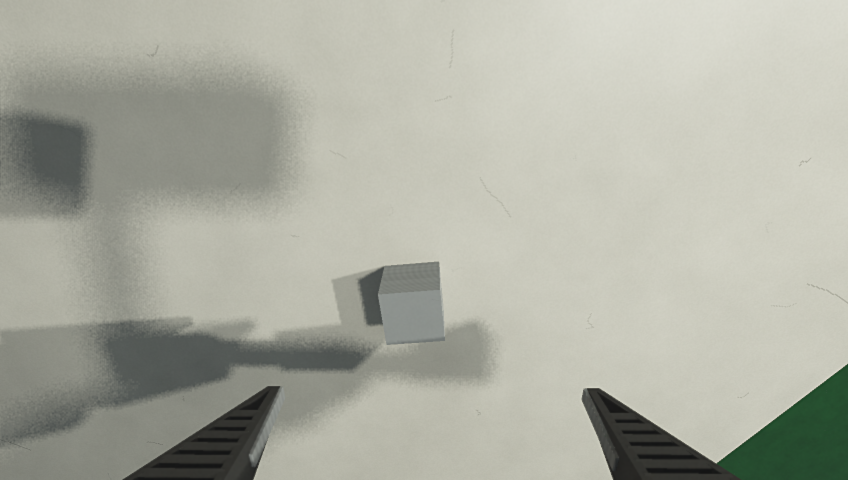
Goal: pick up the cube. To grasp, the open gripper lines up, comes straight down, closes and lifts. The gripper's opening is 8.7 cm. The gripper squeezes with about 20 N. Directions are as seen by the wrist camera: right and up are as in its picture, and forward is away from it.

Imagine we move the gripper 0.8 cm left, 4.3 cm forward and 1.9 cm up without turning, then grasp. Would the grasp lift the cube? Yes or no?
Yes

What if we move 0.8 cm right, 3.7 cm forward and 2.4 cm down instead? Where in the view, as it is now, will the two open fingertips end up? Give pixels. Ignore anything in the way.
[336, 418] and [564, 420]

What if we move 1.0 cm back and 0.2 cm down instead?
[271, 411] and [597, 414]

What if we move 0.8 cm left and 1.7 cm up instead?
[256, 334] and [553, 335]

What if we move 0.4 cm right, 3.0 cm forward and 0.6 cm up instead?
[322, 344] and [560, 345]
